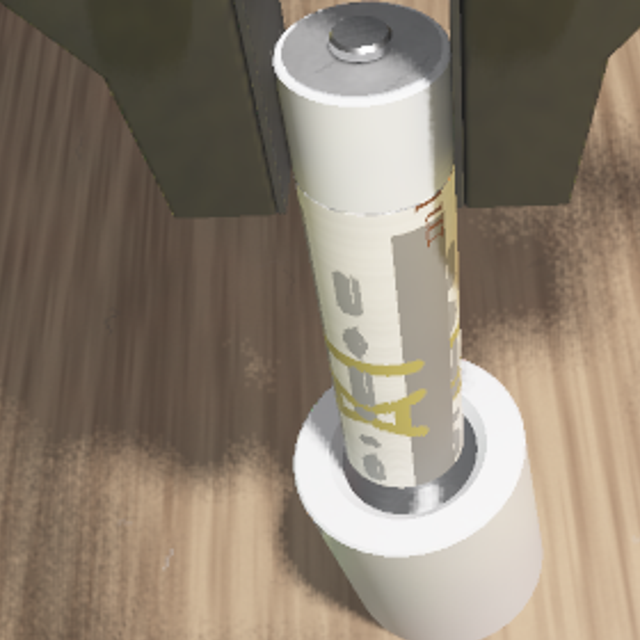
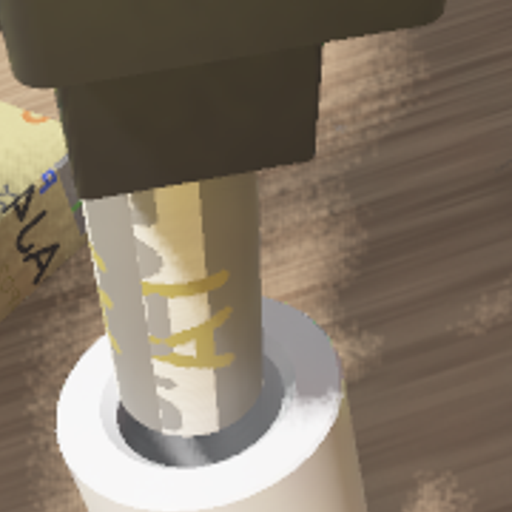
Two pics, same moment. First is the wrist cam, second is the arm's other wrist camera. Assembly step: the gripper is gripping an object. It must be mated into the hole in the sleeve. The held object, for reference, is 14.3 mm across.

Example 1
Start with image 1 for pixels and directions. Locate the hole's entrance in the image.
(407, 447)

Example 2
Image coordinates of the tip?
(404, 441)

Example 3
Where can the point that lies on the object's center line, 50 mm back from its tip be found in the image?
(361, 47)

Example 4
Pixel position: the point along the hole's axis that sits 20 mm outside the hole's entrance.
(372, 351)

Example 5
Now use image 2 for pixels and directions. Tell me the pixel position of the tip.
(190, 378)

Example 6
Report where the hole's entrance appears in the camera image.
(196, 392)

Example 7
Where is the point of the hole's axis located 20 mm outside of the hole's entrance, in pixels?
(147, 234)

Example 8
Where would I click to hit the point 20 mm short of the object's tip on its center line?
(174, 229)

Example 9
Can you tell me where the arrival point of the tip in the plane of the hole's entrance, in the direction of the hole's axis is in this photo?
(194, 392)

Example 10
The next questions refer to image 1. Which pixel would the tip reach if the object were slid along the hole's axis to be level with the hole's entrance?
(407, 449)

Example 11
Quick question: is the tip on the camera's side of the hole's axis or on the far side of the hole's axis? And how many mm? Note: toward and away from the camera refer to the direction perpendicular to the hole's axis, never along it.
camera's side, 0.2 mm

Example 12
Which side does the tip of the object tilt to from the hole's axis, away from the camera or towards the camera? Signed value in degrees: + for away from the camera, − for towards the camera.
-5

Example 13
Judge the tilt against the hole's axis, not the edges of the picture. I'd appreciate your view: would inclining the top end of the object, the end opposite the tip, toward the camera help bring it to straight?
Yes

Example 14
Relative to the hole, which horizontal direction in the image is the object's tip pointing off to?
Left

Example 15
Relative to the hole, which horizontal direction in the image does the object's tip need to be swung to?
Right

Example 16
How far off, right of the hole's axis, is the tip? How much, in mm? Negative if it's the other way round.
-0.1

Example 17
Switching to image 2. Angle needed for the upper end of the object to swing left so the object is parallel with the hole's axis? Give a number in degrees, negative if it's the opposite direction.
+7

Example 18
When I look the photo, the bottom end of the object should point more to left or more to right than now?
right
